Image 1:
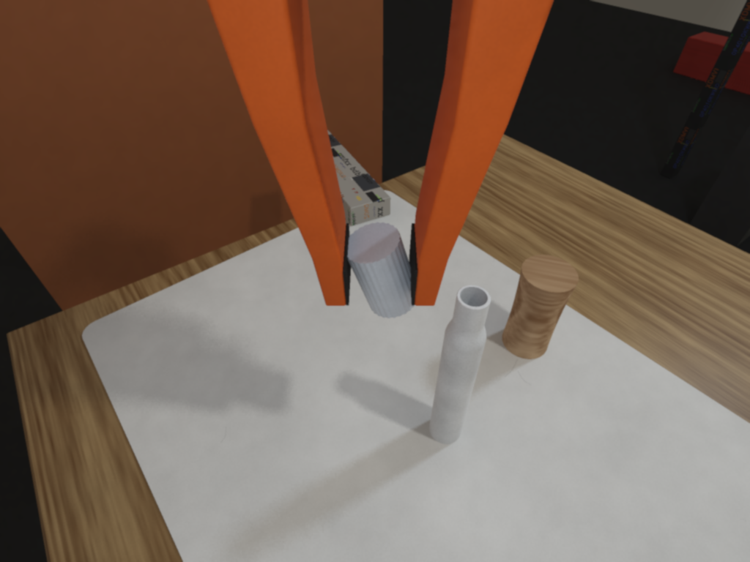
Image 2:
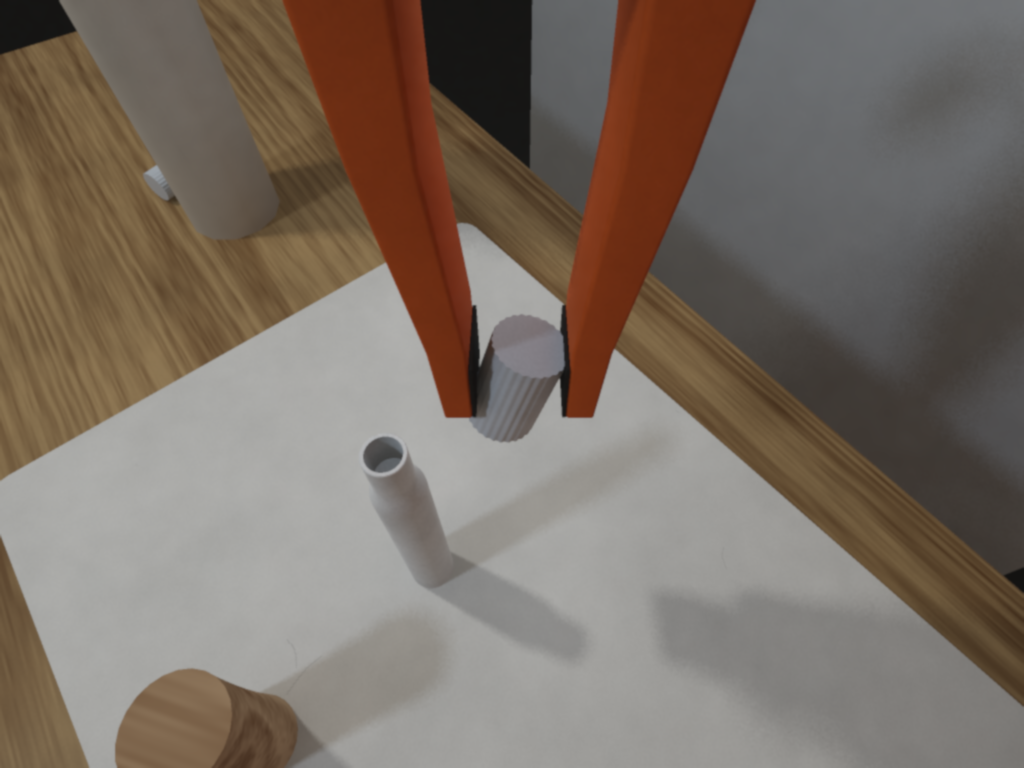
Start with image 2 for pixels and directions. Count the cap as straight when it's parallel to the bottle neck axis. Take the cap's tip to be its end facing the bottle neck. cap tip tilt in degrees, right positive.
-16
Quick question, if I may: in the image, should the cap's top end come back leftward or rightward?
It should come back 16° leftward.
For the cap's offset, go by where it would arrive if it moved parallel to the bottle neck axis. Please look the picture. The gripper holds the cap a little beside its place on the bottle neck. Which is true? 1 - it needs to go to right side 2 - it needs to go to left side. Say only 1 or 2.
2
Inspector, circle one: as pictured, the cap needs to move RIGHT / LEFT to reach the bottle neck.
Left
